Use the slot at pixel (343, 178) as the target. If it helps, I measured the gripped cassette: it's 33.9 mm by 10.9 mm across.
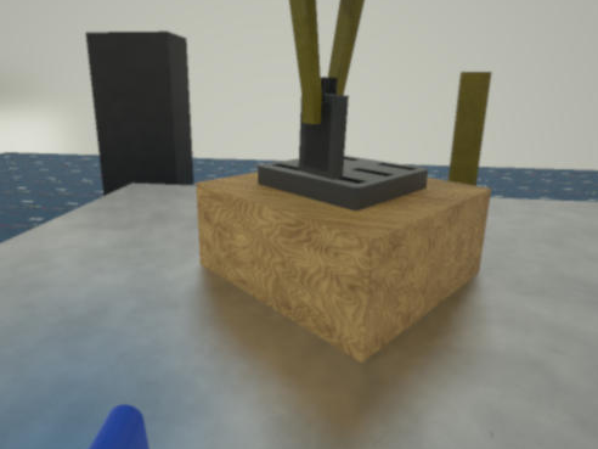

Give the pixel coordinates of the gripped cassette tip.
(320, 174)
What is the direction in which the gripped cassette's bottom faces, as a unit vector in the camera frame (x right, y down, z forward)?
[-0.02, 0.96, 0.29]
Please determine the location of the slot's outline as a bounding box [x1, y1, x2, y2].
[320, 173, 368, 183]
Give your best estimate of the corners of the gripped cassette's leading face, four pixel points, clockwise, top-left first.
(298, 170), (307, 168), (342, 177), (333, 179)
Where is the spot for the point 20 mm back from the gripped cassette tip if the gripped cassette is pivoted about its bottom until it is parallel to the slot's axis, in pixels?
(320, 147)
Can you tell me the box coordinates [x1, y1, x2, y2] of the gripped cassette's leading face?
[298, 168, 342, 179]
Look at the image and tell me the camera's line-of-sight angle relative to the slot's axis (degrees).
77.5 degrees
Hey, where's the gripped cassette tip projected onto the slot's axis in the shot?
(343, 173)
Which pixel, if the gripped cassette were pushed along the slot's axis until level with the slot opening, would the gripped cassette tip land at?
(319, 178)
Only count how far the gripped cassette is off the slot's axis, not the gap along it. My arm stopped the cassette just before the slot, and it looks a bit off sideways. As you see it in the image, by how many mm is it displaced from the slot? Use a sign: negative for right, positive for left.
+17.7 mm
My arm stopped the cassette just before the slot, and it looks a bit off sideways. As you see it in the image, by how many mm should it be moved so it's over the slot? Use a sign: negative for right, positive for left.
-17.7 mm
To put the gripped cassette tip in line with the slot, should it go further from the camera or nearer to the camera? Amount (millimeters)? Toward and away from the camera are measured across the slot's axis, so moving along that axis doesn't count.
Unclear from this view: probably between 6.0 mm nearer and 12.0 mm further. I'd look again from closer, or from another side.
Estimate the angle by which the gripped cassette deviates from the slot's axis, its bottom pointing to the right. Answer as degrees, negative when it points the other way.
-1.3
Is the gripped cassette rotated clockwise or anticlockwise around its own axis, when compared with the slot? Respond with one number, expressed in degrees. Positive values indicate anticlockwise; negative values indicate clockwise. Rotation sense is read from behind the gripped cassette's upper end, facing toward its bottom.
2.3
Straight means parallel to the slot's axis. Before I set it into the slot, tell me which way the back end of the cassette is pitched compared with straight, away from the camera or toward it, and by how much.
Toward the camera by 2.5°
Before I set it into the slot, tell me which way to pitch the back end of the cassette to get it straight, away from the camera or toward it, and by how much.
Away from the camera by 2.5°
